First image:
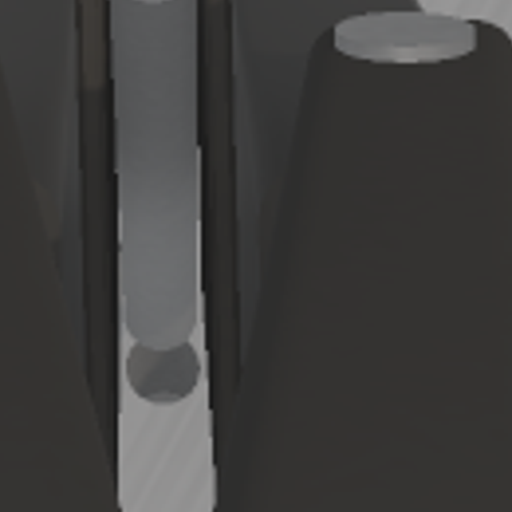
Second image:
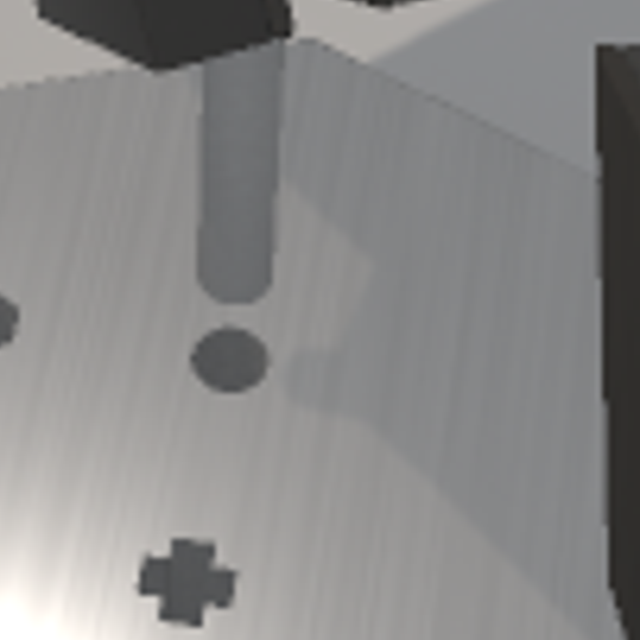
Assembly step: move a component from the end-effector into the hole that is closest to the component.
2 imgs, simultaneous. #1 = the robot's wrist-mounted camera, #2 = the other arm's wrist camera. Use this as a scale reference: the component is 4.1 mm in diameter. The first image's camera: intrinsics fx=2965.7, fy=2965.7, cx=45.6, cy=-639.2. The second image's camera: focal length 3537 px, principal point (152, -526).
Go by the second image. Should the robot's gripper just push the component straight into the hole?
Yes. It's lined up and straight, so guide it straight in.
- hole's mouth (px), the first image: (162, 367)
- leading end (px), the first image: (160, 314)
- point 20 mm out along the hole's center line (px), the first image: (158, 223)
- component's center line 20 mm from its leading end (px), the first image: (157, 158)
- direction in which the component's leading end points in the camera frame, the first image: [0.04, 0.64, 0.77]
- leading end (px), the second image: (234, 274)
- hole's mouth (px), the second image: (230, 359)
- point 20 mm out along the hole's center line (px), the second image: (240, 127)
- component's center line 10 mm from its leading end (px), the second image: (239, 155)
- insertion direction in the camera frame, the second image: [-0.01, 0.76, 0.65]
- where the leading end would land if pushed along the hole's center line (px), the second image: (231, 360)
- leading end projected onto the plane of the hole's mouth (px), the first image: (162, 367)
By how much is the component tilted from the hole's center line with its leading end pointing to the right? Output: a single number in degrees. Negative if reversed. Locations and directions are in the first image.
0
